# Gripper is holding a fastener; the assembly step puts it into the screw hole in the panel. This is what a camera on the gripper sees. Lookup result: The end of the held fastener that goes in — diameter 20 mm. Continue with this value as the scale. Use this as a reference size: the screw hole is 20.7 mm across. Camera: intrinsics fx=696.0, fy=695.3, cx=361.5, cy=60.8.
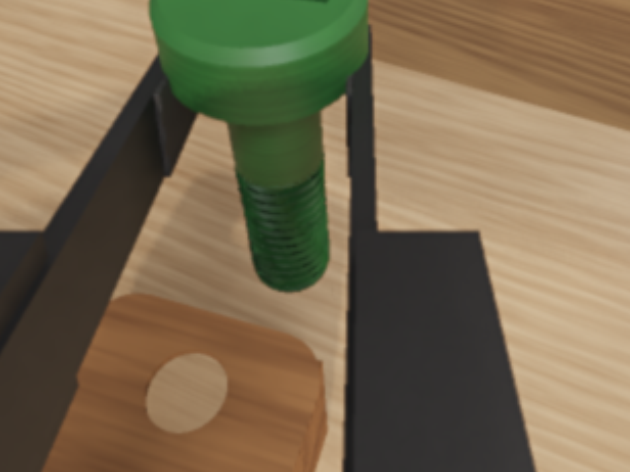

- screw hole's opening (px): (186, 389)
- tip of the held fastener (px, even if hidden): (291, 259)
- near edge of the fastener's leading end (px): (301, 290)
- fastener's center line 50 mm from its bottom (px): (275, 125)
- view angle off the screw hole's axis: 26°
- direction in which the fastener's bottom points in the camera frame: [0.00, 0.75, 0.67]
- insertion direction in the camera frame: [0.00, 0.75, 0.67]
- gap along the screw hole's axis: 24 mm
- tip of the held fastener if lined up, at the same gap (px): (168, 344)
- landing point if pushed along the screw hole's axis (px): (297, 308)
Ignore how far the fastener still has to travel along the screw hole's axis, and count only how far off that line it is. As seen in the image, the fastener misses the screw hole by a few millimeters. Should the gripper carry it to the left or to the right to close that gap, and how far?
To the left, 33 mm
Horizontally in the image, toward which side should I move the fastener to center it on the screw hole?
The left.
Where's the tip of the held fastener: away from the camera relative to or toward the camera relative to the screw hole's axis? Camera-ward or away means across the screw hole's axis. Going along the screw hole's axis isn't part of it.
away
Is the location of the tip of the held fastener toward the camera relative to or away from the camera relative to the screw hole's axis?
away
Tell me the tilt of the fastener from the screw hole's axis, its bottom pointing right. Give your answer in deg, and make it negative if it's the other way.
0
